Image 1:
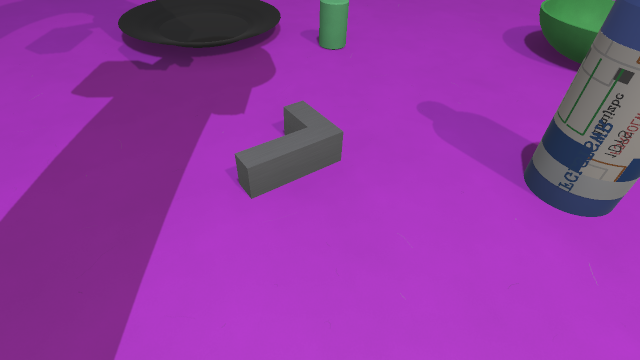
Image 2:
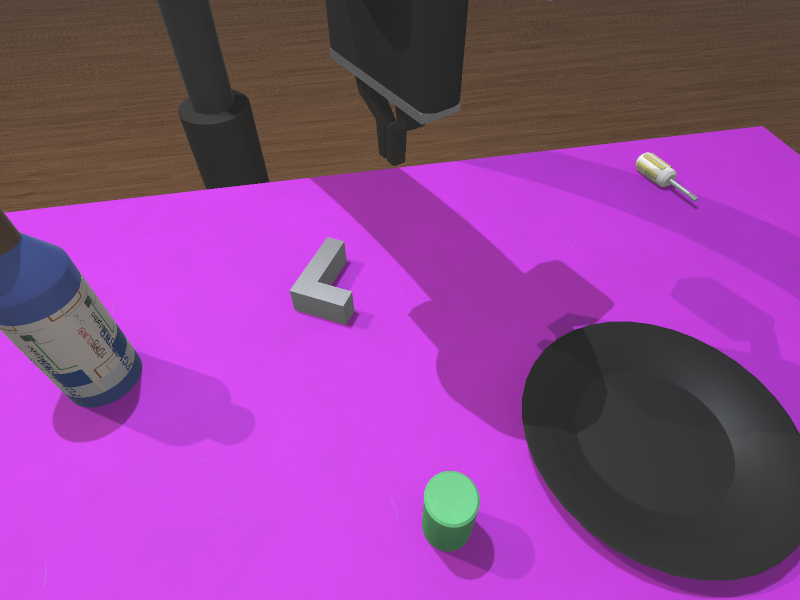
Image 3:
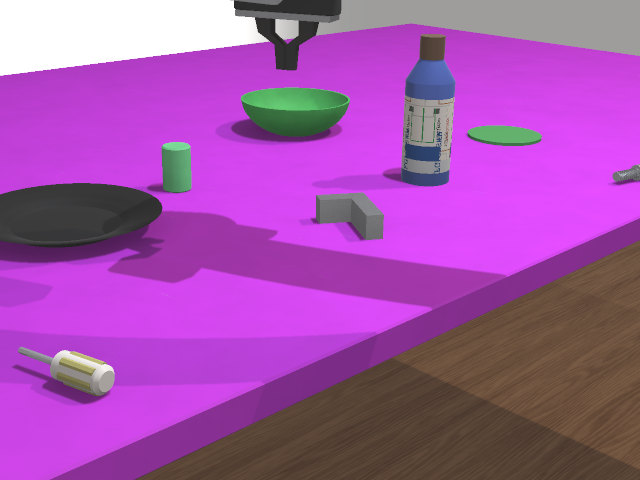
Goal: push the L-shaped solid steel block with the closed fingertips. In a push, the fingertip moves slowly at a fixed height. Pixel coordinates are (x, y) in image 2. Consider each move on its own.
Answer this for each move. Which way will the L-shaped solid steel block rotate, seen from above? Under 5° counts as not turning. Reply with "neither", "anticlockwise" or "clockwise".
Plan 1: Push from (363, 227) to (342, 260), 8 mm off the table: neither
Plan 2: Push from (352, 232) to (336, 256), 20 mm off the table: neither
